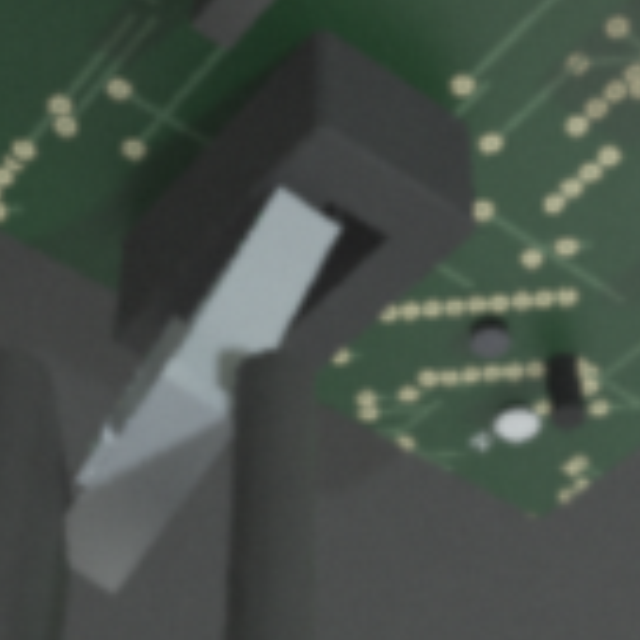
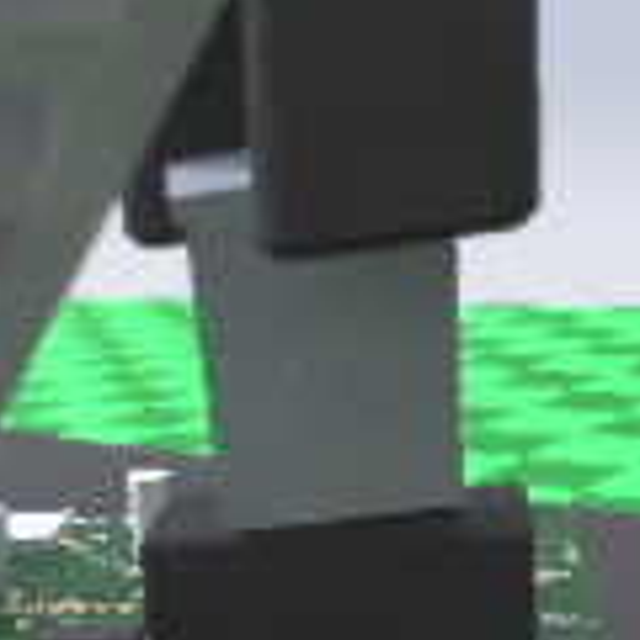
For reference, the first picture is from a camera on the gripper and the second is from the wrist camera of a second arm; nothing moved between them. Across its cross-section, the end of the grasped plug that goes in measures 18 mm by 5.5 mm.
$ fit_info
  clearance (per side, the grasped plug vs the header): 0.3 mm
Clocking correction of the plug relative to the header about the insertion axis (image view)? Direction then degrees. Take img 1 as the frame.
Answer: CW 9 deg
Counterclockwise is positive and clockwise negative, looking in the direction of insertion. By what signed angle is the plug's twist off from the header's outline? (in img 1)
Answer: +9°
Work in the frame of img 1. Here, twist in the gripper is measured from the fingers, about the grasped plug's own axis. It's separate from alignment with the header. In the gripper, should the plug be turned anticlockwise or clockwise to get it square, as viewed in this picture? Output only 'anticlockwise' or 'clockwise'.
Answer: anticlockwise
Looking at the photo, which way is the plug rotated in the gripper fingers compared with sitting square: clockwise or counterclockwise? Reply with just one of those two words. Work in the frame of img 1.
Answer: clockwise
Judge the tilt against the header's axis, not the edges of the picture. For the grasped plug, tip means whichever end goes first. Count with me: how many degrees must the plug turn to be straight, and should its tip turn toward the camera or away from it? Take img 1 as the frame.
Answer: 12 degrees, toward the camera.
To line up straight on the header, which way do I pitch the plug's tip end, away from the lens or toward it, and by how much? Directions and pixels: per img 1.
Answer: Toward the lens, 12°
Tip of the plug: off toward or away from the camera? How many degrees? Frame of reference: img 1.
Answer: Away, 12°
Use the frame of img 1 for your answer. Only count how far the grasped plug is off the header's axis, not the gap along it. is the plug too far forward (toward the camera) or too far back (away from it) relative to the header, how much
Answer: too far forward, 1.5 mm
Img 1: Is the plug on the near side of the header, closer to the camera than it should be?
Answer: Yes
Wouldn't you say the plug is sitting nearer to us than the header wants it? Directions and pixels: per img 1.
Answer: Yes
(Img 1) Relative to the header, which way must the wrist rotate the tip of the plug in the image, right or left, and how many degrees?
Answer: Left, 16 degrees
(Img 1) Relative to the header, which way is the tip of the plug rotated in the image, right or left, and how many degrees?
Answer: Right, 16 degrees
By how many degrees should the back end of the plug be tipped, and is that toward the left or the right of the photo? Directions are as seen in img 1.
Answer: 16°, toward the right.
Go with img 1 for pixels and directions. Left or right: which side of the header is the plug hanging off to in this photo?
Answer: left
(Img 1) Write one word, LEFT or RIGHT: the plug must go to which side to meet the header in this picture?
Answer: RIGHT
